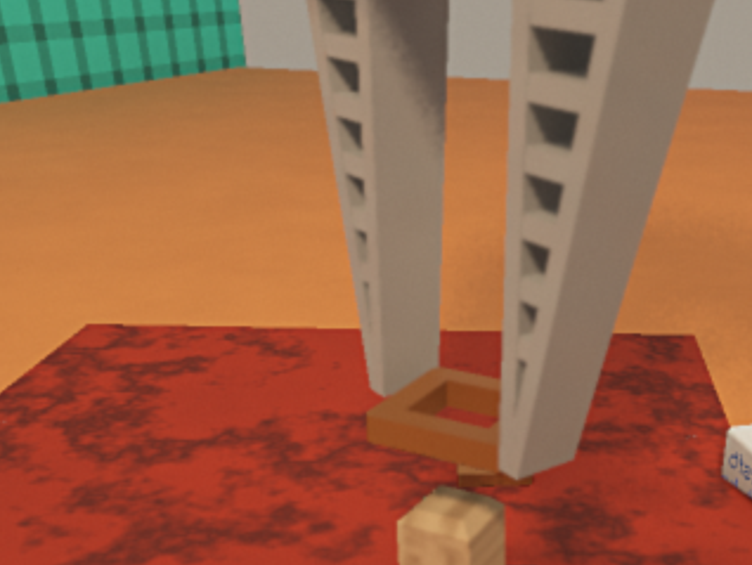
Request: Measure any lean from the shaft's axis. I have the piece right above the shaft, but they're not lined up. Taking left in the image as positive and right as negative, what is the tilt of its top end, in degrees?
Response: -2°
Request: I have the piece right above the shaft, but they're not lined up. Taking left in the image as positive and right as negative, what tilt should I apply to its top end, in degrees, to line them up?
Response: 2°
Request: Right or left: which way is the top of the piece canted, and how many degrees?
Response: Right, 2 degrees
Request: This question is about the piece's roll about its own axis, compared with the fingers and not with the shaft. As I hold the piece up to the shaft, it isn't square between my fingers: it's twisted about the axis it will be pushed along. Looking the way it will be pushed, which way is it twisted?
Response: Counterclockwise
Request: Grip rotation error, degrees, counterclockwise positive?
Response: +27°
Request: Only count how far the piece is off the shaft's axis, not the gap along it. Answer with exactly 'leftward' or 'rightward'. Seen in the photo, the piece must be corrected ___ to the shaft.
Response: leftward
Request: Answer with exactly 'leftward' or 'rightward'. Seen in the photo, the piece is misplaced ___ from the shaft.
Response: rightward
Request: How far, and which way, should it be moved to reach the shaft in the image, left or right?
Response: 3 mm left
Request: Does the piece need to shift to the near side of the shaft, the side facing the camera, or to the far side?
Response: far
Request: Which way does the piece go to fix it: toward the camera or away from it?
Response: Away from the camera, 1 mm.
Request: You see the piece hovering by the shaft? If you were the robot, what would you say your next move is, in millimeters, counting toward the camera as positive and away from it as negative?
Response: -1 mm
